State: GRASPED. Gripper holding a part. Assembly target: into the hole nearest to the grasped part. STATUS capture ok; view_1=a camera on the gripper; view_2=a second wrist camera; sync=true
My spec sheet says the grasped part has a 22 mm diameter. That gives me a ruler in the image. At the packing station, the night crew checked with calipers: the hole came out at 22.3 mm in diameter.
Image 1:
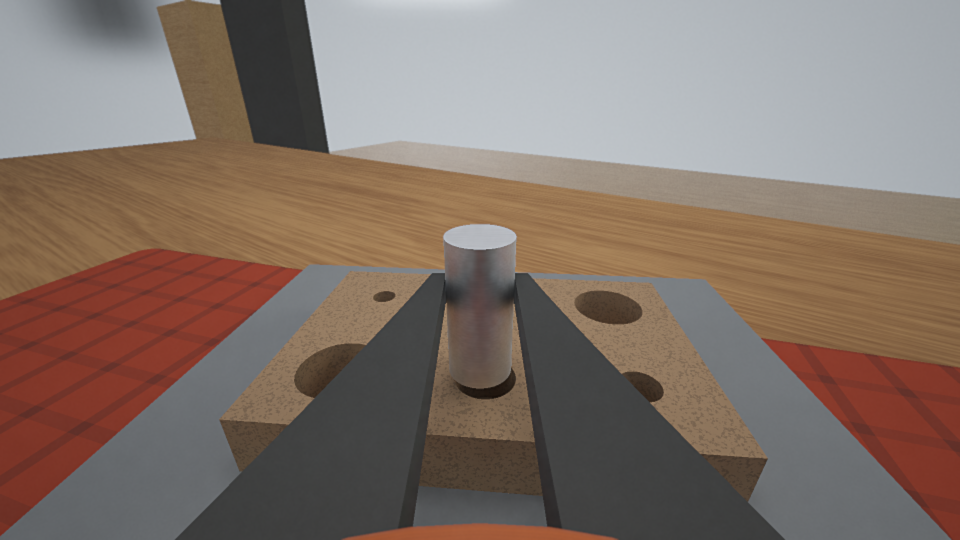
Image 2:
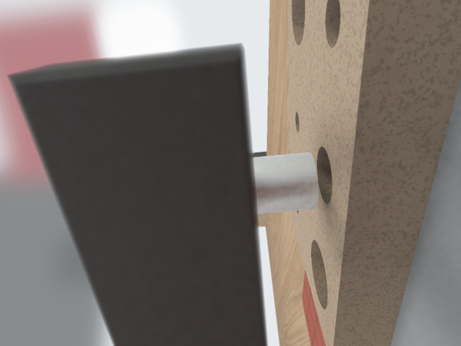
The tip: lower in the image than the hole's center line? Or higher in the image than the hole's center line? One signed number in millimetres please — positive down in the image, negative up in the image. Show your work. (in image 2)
Tip at (311, 180), hole at (323, 175)
Gap along the axis ≈ 4.6 mm
Pushed straight in, it lands at (323, 179)
Its miss has a component of 4.3 px down in the image
Scale that way ≈ 2.6 px/mm
Offset = 4.3 / 2.6 = 1.7 mm
So: 1.7
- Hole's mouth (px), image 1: (485, 377)
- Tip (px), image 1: (480, 366)
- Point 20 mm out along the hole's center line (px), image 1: (485, 330)
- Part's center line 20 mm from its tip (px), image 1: (480, 318)
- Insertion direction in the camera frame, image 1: [0.00, 0.90, 0.43]
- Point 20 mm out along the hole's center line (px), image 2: (271, 180)
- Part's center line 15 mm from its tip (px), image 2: (273, 183)
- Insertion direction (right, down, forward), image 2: [0.99, -0.09, -0.04]
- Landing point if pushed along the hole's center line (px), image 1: (480, 377)
